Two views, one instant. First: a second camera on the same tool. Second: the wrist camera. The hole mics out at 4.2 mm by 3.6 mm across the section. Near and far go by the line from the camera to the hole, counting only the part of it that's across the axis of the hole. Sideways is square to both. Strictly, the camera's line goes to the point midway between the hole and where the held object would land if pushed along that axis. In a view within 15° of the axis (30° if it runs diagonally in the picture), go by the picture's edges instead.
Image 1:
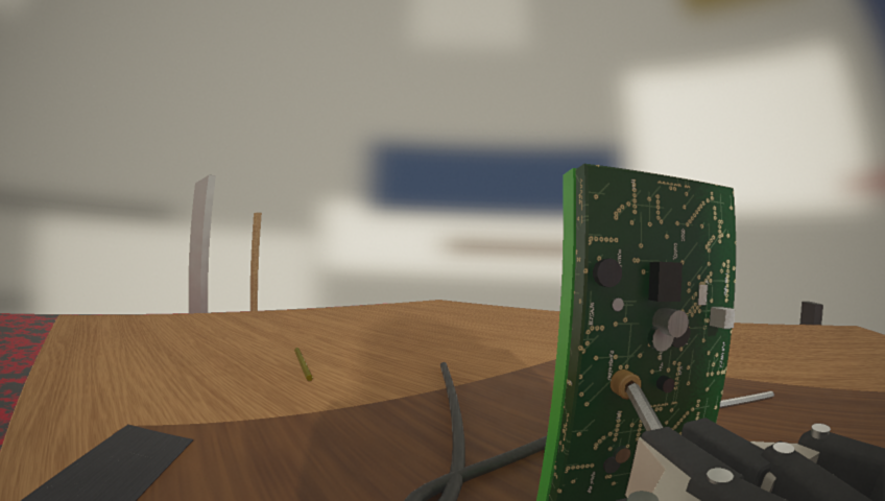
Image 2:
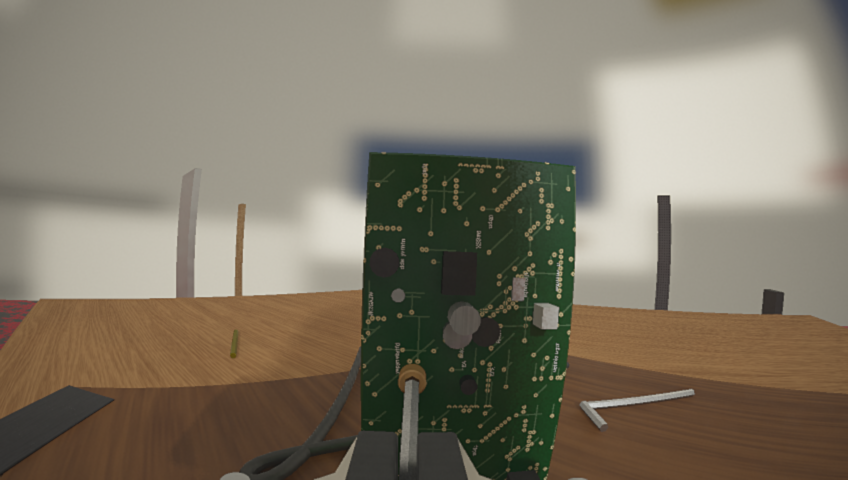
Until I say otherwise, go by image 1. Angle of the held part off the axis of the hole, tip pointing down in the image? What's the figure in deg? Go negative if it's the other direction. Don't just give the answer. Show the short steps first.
Tip at [632, 387]
10 mm back along its center line: [646, 414]
If it were straight, that would be at [651, 399]
The difference has a component of 14.8 px down in the image
At about 4.11 px/mm, that's 14.8 / 4.11 = 3.6 mm
Its tail end leans asin(3.6 / 10) = 21° that way, so its tip points up in the image
So: -21
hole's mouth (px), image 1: [630, 387]
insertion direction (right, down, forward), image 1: [-0.01, 0.02, 1.00]
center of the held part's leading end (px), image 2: [412, 384]
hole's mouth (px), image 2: [412, 383]
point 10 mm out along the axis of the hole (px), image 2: [411, 398]
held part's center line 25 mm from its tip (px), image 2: [408, 468]
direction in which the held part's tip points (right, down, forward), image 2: [0.02, -0.39, 0.92]
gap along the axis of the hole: 0.8 mm
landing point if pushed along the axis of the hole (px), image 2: [412, 383]
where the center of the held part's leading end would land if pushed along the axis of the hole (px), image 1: [630, 387]
